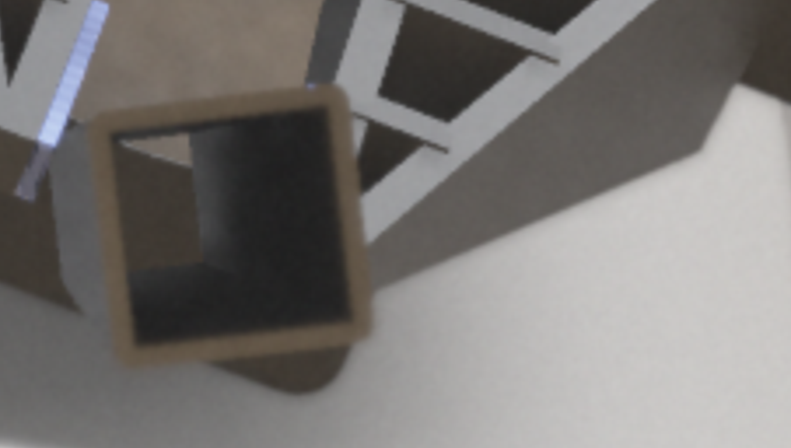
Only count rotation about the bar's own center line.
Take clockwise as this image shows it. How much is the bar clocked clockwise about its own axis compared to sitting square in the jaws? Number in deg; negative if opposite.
-29

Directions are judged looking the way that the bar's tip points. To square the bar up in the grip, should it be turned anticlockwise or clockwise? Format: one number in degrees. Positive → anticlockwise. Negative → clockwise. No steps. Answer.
29

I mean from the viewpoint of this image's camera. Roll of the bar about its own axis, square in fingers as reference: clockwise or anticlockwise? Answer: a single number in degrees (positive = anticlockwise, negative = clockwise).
29
